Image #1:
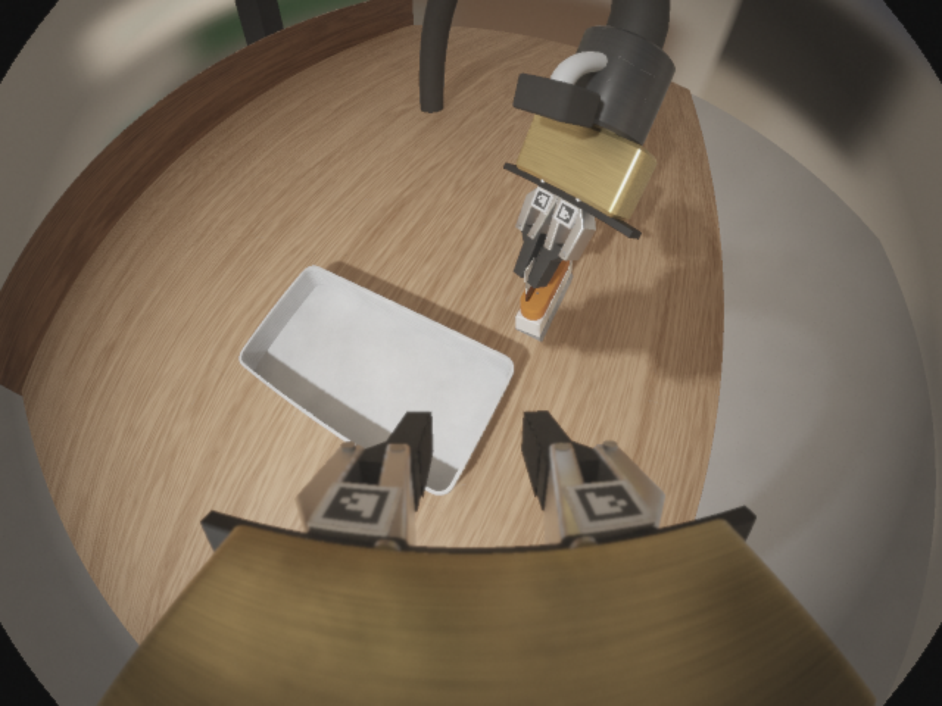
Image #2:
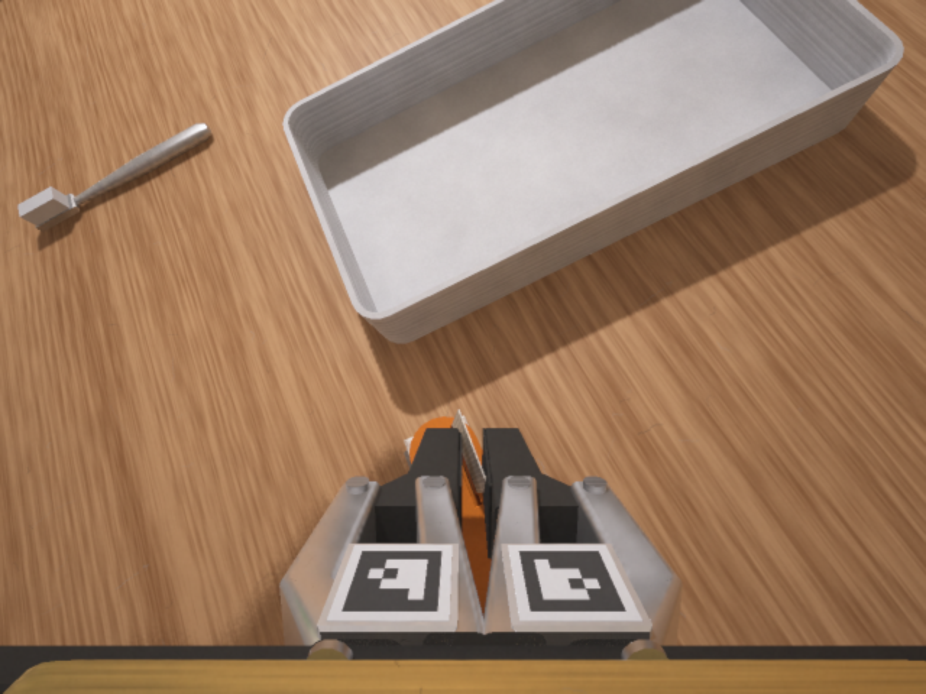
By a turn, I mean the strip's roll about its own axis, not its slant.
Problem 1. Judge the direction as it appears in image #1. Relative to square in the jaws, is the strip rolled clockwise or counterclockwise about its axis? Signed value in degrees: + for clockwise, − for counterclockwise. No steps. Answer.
-21
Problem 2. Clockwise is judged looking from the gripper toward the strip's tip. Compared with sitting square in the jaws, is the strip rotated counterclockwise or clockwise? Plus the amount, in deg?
Counterclockwise, 21 deg
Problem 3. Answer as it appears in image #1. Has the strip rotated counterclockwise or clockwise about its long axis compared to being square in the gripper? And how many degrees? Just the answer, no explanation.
Counterclockwise, 21 deg
